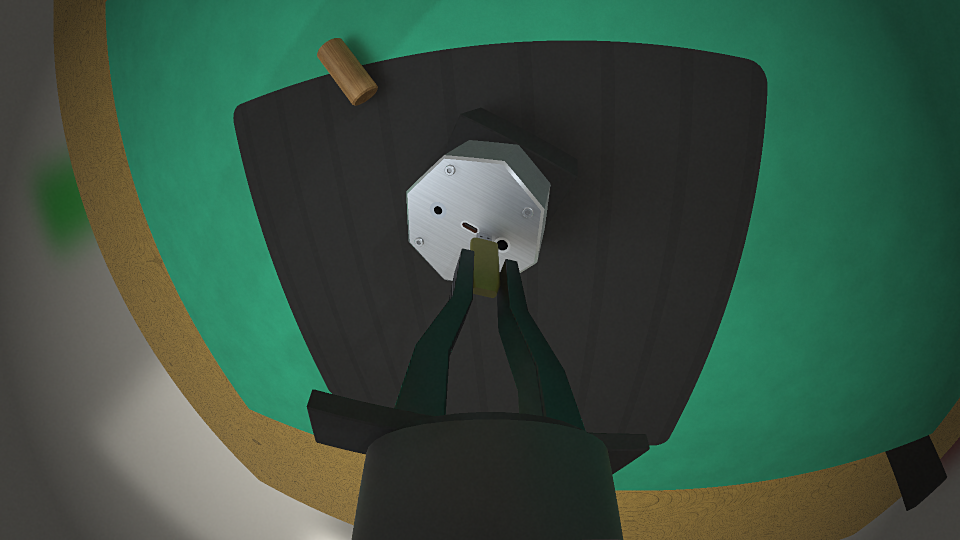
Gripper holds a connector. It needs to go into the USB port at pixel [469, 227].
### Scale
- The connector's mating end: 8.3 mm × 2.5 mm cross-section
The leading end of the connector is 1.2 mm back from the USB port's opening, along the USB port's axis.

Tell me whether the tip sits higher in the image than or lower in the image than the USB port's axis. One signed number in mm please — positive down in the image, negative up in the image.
3.3
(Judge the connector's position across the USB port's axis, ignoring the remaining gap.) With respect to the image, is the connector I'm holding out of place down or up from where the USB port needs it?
down
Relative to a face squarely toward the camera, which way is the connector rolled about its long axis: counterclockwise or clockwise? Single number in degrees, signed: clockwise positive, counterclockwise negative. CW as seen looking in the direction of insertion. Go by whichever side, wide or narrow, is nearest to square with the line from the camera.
17
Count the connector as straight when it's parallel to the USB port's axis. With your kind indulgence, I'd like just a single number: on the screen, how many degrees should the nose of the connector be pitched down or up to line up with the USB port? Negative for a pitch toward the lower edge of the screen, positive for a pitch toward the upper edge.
-7°
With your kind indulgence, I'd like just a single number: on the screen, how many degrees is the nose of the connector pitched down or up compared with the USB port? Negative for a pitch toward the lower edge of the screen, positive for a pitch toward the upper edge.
+7°
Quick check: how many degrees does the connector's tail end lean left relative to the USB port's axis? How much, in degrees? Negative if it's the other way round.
-14
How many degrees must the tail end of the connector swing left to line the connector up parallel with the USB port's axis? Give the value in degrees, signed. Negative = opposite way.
14
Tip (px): (484, 235)
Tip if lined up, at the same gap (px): (469, 228)
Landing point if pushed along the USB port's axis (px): (484, 234)
